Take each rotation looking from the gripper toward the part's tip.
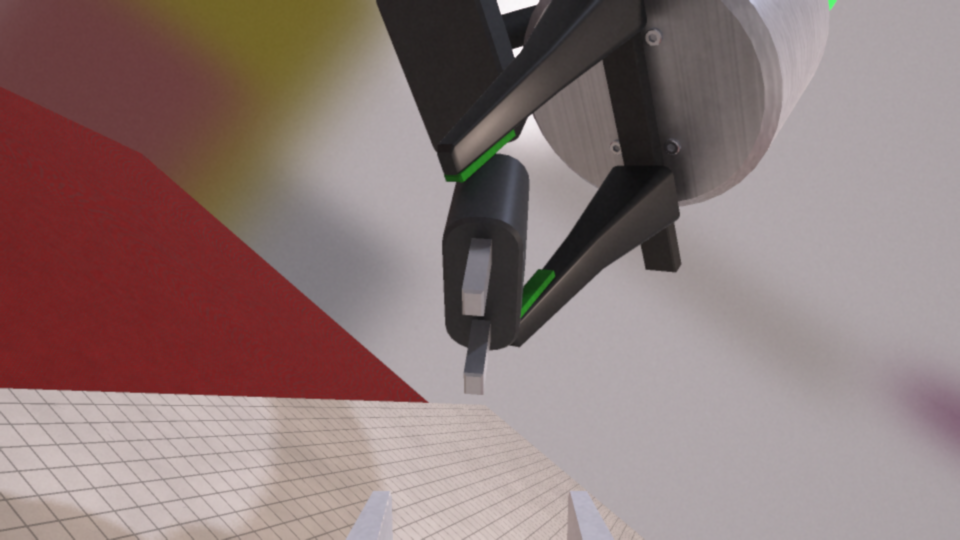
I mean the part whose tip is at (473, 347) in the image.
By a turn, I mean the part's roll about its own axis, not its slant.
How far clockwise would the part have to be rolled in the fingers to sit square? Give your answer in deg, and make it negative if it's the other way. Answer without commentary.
17.3
